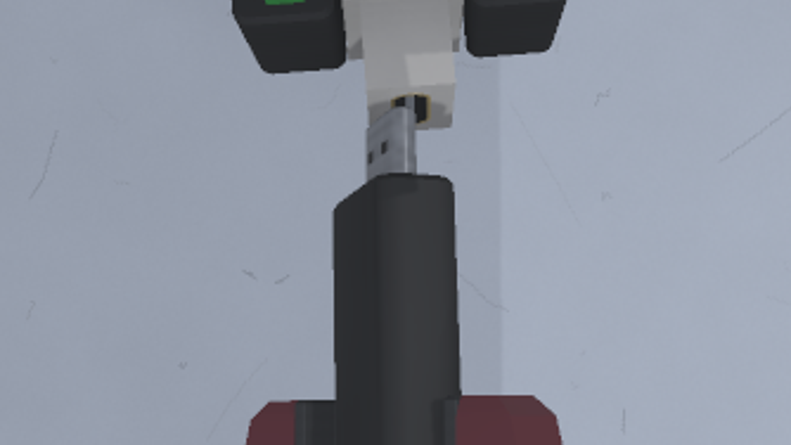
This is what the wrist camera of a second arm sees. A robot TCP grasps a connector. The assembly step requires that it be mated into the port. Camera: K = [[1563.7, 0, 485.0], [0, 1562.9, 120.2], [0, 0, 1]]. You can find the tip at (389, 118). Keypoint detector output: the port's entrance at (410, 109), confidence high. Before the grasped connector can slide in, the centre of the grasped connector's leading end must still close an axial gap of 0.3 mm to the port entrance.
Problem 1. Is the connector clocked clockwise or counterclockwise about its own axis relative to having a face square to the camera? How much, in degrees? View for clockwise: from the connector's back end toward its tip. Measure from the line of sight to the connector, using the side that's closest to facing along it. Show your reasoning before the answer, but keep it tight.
Across its tip, its midline runs from (376, 117) to (402, 119)
Square to the camera, that would run from (375, 119) to (403, 118)
So it's rolled about 21° clockwise
So: clockwise, 21 degrees

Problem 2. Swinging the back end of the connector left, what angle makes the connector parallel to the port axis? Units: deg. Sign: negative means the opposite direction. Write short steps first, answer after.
Tip at (389, 118)
20 mm back along its center line: (394, 337)
If it were straight, that would be at (407, 336)
The difference has a component of 12.4 px left
At about 11.44 px/mm, that's 12.4 / 11.44 = 1.1 mm
Its back end leans asin(1.1 / 20) = 3° that way, so its tip points right
So: -3

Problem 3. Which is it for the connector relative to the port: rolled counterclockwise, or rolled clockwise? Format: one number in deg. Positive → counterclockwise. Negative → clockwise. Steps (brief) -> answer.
Across its tip, its midline runs from (376, 117) to (402, 119)
Matched to the port, that would run from (375, 119) to (403, 118)
So it's rolled about 21° clockwise
So: -21

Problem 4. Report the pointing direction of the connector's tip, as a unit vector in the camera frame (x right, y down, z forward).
[-0.04, -0.96, 0.29]

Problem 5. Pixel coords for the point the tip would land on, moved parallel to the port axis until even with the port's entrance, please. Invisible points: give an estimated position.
(389, 115)
